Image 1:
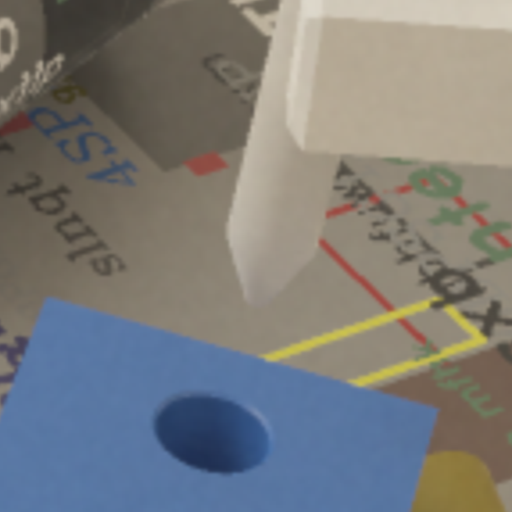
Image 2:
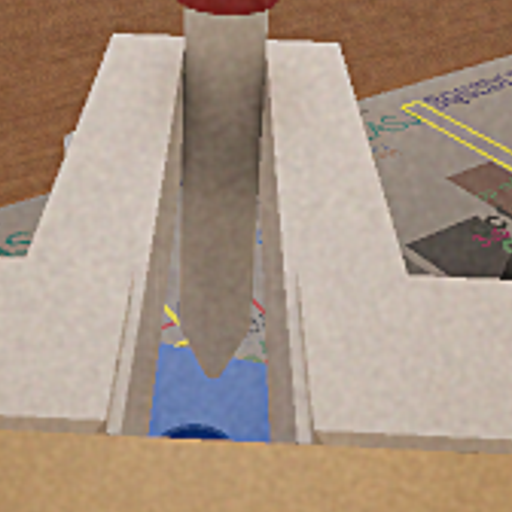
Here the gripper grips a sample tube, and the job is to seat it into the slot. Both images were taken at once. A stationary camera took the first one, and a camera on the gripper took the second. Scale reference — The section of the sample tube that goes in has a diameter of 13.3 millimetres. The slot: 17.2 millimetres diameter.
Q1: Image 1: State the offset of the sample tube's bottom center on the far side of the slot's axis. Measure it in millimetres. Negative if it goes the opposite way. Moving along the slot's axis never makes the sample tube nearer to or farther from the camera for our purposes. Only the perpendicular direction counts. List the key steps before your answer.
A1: Image 1: bottom at (256, 299), slot at (213, 431)
Image 2: bottom at (212, 372), slot at (194, 458)
Let g be the gap along the axis, d the offset away from image 1's camera, and s the offset to the right in image 1
s ≈ 1.6 mm
In image 1 it looks 20.5 mm out along the axis: 0.75 g + 0.66 d = 20.5
In image 2 it looks 3.0 mm across the axis (right is positive): 0.98 d - 0.2 s = 3.0
Solving: g = 24.4 mm, d = 3.4 mm
So: 3.4
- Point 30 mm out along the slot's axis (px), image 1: (249, 281)
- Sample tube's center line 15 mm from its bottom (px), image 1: (275, 222)
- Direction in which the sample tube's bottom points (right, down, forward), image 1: [-0.06, 0.79, 0.61]
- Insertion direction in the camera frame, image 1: [-0.06, 0.79, 0.60]
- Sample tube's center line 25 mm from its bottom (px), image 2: (217, 262)
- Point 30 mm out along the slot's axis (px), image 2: (198, 339)
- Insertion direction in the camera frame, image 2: [-0.03, 0.92, 0.40]
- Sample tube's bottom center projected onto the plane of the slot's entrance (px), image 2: (209, 468)
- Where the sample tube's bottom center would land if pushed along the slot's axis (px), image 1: (227, 419)
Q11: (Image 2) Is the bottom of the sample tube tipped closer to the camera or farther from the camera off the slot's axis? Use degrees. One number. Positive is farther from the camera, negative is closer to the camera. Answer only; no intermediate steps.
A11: 0
